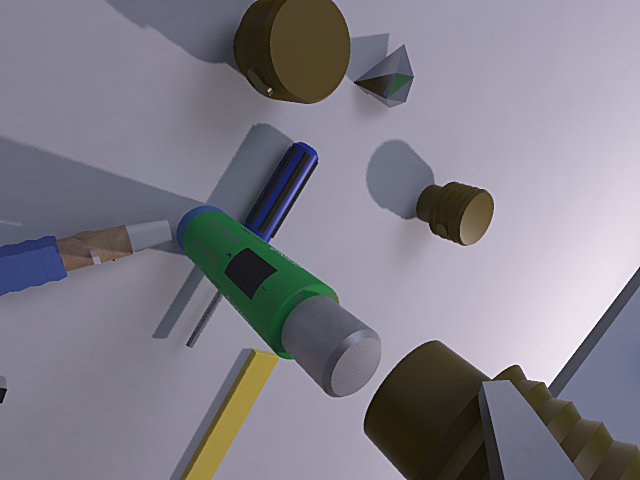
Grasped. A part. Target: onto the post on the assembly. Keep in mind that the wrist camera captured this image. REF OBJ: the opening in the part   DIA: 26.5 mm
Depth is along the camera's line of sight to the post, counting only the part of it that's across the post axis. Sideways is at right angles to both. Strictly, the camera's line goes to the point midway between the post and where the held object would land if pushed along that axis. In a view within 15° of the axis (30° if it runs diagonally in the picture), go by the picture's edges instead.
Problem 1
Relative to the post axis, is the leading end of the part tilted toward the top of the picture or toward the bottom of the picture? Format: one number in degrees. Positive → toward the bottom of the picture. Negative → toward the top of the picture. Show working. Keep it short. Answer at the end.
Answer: Leading end at (405, 388)
20 mm back along its center line: (466, 443)
If it were straight, that would be at (466, 438)
The difference has a component of 3.1 px toward the bottom of the picture
At about 4.07 px/mm, that's 3.1 / 4.07 = 0.8 mm
Its rear end leans asin(0.8 / 20) = 2° that way, so its leading end points toward the top of the picture
Final answer: -2

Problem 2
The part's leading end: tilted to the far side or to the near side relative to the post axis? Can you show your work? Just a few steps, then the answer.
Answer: If it were straight, the part would be seen about 64° from end-on
It's seen about 71° from end-on
Its rear end leans 71 - 64 = 7° to the far side, so its leading end points to the near side
Final answer: near side

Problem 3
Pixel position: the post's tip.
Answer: (357, 367)

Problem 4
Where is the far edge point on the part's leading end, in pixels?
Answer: (419, 401)

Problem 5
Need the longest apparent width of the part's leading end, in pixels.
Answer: 119

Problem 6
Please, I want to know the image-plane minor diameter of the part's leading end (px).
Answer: 41

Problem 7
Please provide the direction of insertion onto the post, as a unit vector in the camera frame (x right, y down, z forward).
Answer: [-0.58, -0.34, 0.74]

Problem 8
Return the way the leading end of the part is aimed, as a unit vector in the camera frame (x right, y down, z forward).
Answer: [-0.62, -0.43, 0.66]

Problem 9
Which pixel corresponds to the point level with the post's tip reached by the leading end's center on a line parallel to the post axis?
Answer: (362, 353)

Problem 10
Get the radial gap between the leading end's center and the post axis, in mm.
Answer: 5.3
